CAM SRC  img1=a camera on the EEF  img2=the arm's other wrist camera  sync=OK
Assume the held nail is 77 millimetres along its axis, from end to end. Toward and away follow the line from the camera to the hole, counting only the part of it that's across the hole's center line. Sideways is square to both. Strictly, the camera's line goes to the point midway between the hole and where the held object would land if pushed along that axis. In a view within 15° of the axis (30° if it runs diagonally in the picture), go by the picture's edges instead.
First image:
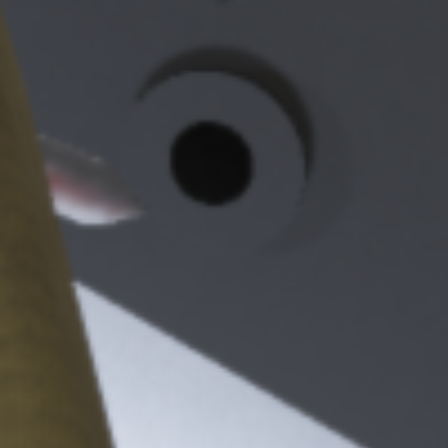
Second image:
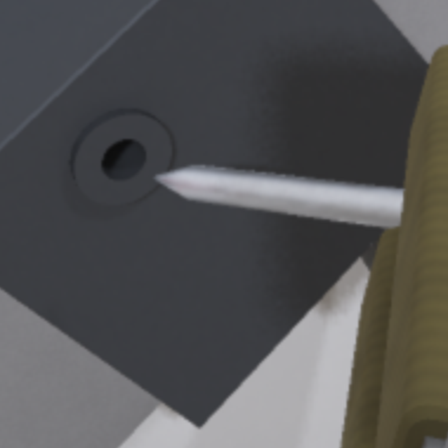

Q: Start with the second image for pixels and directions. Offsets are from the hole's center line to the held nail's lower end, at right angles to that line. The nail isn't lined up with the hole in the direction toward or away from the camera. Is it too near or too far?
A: Too near
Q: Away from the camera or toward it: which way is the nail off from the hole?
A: toward
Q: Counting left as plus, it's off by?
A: -2 mm
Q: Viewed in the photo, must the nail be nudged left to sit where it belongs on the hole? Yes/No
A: Yes
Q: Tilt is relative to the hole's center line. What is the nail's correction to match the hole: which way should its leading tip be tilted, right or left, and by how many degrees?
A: Right, 30 degrees
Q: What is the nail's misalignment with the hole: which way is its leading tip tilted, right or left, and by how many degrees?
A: Left, 30 degrees
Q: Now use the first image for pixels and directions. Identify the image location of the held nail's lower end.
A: [141, 210]
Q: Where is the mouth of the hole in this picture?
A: [211, 163]
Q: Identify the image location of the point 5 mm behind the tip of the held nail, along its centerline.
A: [99, 194]
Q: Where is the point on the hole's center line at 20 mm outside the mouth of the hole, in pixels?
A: [179, 221]
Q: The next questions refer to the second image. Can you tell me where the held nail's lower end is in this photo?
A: [156, 177]
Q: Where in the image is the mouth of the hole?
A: [124, 159]
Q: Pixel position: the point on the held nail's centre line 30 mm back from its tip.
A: [374, 205]
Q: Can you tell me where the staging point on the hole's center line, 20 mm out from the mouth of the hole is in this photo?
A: [179, 240]
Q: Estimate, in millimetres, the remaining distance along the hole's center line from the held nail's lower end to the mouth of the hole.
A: 12 mm
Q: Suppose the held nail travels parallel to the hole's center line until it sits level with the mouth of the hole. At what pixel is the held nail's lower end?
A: [125, 134]
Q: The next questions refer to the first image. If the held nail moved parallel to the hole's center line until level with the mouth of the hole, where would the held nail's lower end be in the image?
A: [162, 177]
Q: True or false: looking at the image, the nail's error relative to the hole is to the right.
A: False
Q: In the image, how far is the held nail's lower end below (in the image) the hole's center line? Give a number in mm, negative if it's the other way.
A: 1
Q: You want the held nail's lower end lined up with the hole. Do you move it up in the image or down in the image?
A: Up
